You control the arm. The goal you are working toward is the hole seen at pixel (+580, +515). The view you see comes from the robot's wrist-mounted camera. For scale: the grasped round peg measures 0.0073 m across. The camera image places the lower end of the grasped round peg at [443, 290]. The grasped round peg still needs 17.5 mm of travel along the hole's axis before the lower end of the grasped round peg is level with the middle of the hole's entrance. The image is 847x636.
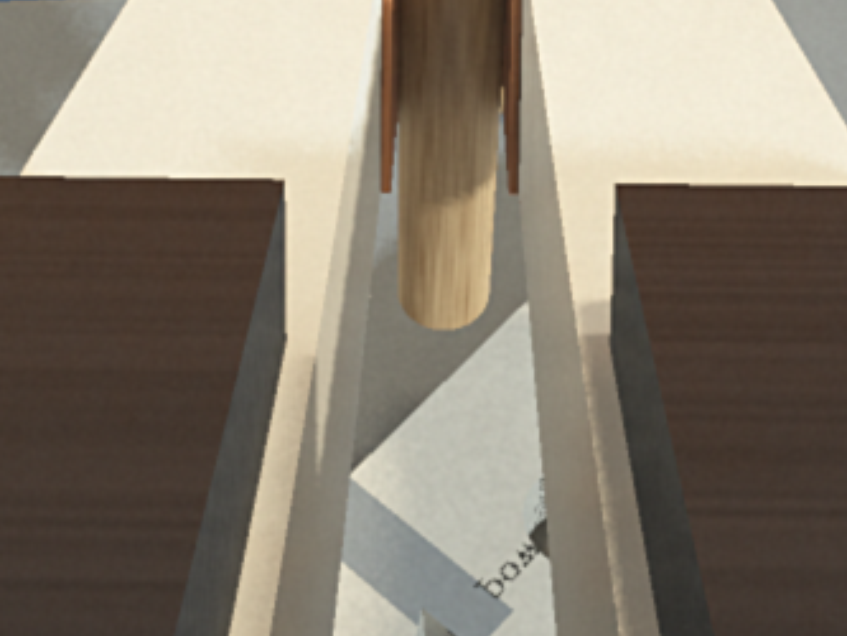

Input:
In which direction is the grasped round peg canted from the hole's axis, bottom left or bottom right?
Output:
left
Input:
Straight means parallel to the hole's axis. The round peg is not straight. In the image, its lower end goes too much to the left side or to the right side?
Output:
left
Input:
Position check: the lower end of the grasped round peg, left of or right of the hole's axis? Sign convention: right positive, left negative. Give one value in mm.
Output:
-11.0
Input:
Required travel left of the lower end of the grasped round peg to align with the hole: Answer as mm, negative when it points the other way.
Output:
-11.0
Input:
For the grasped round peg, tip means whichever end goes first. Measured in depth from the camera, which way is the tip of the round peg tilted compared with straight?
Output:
Away from the camera
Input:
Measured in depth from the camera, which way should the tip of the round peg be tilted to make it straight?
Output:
Toward the camera
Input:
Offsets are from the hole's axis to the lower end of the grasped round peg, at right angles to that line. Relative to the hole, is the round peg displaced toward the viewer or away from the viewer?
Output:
Away from the viewer
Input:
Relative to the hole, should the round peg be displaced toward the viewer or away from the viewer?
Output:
Toward the viewer
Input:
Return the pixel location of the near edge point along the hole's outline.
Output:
[582, 569]
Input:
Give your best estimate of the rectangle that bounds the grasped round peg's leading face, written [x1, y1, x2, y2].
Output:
[397, 252, 488, 329]
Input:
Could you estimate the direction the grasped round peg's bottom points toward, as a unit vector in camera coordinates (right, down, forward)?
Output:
[-0.02, 0.70, 0.71]
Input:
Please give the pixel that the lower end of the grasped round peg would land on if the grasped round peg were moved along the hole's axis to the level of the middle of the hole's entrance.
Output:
[449, 411]
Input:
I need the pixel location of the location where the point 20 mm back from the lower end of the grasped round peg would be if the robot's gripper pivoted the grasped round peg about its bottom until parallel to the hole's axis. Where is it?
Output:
[435, 126]
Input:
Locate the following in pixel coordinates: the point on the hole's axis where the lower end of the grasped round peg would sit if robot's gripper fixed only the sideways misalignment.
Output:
[585, 396]
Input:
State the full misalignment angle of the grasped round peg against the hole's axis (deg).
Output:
4
